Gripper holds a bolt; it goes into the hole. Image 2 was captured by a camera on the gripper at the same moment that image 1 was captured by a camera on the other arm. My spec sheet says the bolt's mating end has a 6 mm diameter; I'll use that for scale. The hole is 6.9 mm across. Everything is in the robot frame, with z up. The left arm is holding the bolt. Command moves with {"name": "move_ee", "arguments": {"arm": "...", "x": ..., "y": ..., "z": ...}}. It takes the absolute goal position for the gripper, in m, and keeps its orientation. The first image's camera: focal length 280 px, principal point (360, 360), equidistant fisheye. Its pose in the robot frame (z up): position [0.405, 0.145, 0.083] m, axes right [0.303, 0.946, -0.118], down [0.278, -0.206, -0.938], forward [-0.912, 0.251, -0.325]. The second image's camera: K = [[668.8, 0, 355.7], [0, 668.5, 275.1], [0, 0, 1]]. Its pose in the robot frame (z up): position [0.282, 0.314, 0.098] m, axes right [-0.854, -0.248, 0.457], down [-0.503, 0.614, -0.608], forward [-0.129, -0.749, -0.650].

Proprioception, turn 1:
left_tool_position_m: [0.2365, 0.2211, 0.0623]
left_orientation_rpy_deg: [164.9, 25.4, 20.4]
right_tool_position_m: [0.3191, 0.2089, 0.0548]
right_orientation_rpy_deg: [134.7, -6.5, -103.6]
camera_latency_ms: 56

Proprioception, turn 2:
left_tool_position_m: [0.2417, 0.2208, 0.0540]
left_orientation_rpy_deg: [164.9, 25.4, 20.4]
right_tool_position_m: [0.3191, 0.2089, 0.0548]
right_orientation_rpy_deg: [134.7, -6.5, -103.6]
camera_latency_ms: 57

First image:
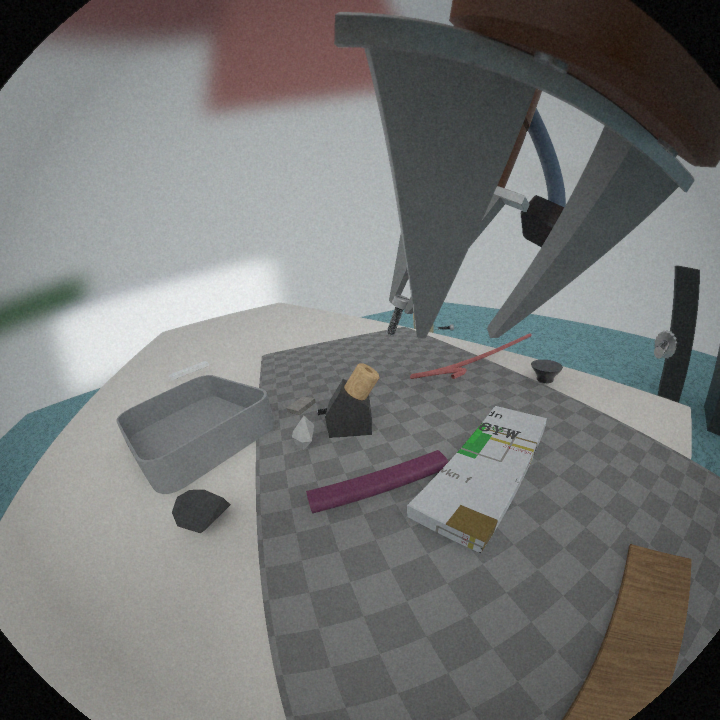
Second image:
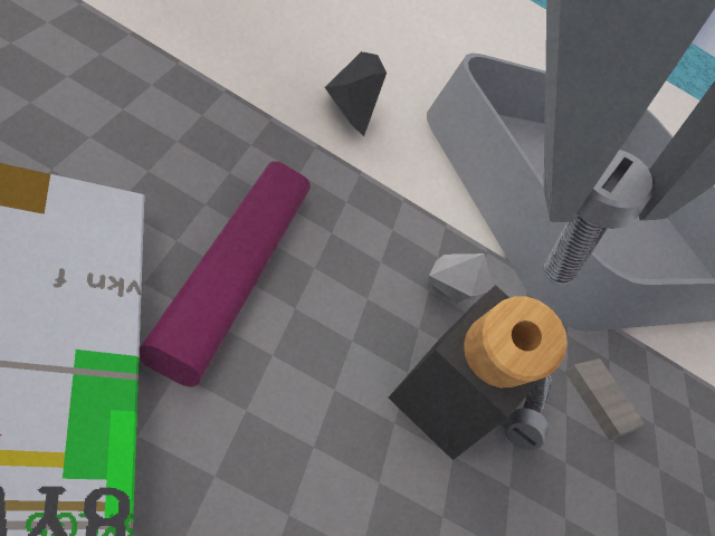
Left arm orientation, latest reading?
[164.9, 25.4, 20.4]
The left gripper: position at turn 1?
[0.2365, 0.2211, 0.0623]
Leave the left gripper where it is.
{"name": "move_ee", "arguments": {"arm": "left", "x": 0.2417, "y": 0.2208, "z": 0.0540}}
